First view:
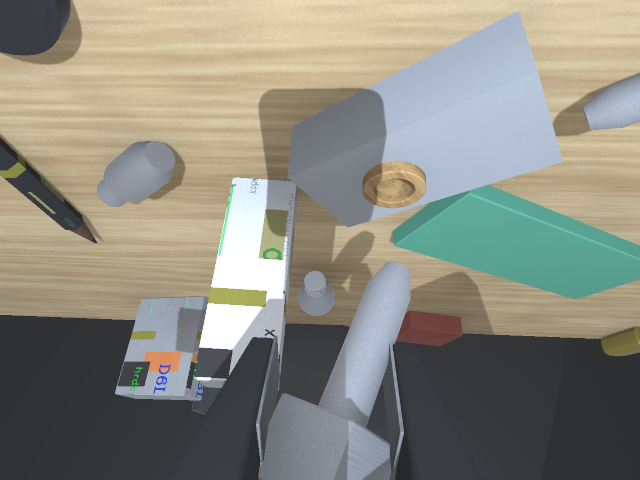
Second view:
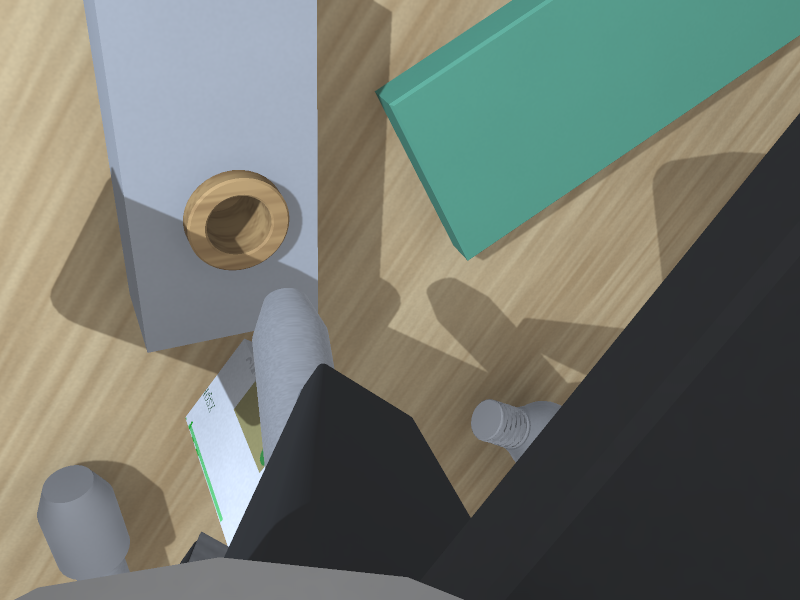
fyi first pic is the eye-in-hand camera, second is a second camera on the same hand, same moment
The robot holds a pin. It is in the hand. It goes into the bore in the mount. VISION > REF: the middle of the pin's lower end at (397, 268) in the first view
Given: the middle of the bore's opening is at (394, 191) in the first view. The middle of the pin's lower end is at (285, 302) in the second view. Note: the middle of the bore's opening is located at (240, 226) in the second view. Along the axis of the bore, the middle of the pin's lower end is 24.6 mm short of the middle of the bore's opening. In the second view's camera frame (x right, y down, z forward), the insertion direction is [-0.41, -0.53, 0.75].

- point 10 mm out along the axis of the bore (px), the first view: (395, 220)
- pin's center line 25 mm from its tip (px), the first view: (364, 357)
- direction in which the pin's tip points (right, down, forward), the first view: [0.40, -0.81, 0.43]
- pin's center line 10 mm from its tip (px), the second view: (292, 354)
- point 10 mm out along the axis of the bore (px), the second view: (255, 254)
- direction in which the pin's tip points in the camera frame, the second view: [-0.19, -0.78, 0.60]
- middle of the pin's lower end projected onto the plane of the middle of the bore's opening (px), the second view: (243, 228)
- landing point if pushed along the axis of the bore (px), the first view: (393, 193)

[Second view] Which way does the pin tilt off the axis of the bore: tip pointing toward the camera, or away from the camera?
toward

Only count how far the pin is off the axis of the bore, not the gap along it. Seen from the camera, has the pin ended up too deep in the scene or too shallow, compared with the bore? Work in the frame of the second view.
Too deep

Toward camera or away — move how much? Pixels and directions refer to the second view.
1 mm toward the camera.

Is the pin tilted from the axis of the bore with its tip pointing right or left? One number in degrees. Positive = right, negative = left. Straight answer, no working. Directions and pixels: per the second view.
+17

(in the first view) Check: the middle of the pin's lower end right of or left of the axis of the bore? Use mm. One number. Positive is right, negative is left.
0

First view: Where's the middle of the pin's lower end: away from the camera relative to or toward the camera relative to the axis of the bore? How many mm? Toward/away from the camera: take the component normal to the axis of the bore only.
1 mm away
